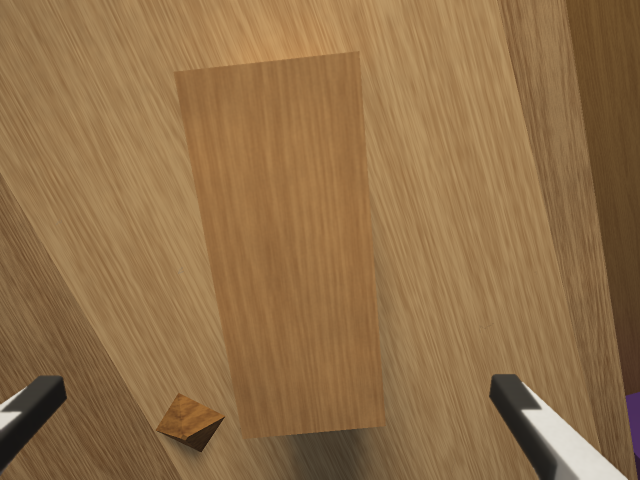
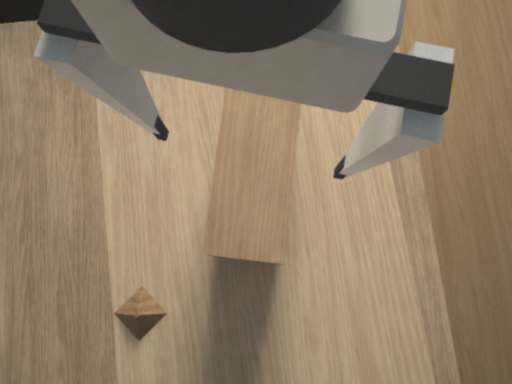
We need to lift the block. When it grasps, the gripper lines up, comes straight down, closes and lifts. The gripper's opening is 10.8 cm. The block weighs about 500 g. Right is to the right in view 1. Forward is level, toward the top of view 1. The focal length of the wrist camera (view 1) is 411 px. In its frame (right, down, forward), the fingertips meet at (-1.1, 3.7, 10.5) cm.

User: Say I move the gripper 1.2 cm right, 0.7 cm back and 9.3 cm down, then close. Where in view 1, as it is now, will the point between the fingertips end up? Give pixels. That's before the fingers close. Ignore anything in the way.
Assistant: (322, 277)

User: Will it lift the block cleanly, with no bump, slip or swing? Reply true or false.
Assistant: true
